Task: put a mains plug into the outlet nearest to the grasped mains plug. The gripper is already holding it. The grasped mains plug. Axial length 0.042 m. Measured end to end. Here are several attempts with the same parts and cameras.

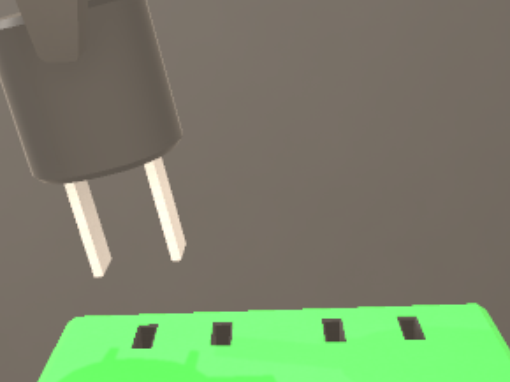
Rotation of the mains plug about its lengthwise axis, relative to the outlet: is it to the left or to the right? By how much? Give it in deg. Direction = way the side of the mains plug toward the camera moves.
Left, 2°

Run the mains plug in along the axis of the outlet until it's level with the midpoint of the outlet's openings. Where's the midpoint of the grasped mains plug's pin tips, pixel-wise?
[148, 336]

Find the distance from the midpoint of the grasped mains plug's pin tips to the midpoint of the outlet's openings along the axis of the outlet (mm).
13.2 mm

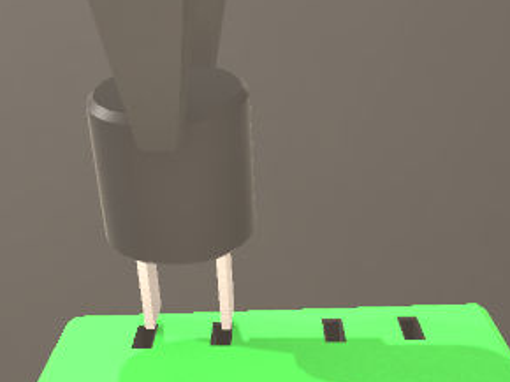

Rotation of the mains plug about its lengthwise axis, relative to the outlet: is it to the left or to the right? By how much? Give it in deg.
Left, 4°

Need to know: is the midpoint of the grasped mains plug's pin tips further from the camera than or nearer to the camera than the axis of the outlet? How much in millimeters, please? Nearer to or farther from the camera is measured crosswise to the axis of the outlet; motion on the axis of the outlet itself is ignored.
Further, 3.5 mm

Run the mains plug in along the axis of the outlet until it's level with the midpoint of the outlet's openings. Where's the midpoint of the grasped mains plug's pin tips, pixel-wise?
[191, 324]

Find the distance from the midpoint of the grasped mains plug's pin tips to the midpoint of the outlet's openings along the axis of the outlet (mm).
1.0 mm

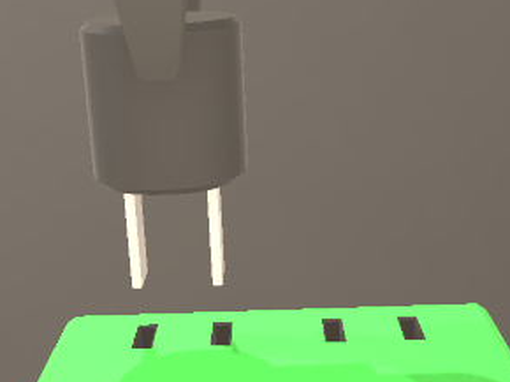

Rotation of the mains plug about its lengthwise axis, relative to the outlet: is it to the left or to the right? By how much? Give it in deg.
0°

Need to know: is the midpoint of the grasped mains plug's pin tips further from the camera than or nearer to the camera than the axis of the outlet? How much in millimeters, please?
0.0 mm

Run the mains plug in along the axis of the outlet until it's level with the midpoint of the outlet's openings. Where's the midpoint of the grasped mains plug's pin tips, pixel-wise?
[183, 334]

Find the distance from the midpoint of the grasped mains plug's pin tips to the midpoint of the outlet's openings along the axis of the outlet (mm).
9.8 mm

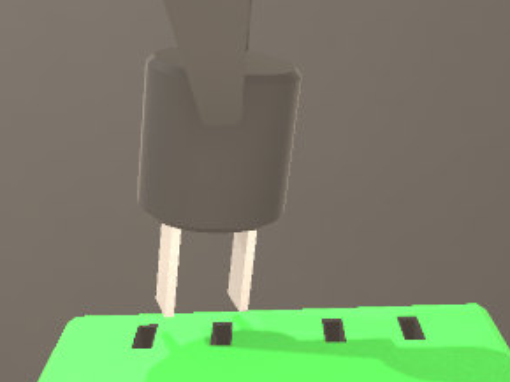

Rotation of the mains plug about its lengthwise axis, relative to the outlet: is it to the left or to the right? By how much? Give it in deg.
Right, 20°

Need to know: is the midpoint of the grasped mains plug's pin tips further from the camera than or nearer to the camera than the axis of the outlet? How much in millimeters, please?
Further, 2.7 mm

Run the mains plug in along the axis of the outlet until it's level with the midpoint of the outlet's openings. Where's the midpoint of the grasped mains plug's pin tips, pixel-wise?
[202, 325]

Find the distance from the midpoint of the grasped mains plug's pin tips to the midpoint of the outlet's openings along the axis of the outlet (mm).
3.5 mm

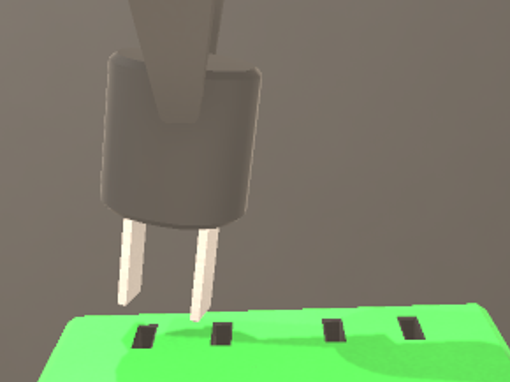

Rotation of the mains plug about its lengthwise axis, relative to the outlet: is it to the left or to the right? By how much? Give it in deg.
Left, 14°

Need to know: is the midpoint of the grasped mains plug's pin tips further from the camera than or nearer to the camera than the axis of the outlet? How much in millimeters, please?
Further, 3.5 mm

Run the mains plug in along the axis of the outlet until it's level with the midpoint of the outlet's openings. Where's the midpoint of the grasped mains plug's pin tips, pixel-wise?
[165, 326]

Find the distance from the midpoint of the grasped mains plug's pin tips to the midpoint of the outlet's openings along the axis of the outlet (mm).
3.6 mm

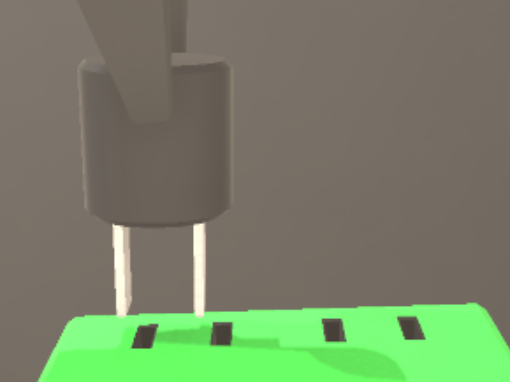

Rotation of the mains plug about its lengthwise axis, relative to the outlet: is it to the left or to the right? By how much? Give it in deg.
Right, 1°

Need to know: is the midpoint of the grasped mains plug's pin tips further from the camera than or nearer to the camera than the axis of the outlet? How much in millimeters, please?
Further, 2.9 mm

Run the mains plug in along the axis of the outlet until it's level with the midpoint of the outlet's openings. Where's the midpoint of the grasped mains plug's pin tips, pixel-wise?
[164, 328]

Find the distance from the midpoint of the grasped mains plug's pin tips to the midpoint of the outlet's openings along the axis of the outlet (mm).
3.3 mm
